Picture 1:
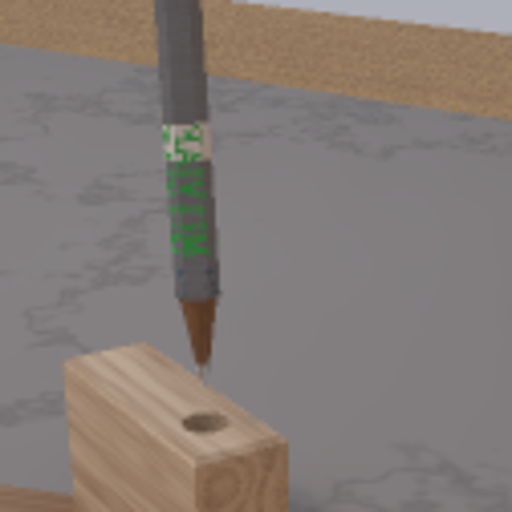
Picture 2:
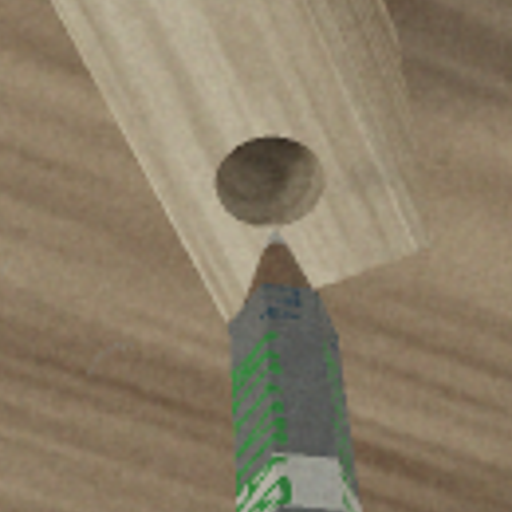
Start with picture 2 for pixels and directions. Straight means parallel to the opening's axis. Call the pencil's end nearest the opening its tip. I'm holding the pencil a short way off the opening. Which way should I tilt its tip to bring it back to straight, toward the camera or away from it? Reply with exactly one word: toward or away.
toward
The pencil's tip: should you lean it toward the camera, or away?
toward
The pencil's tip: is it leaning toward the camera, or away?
away
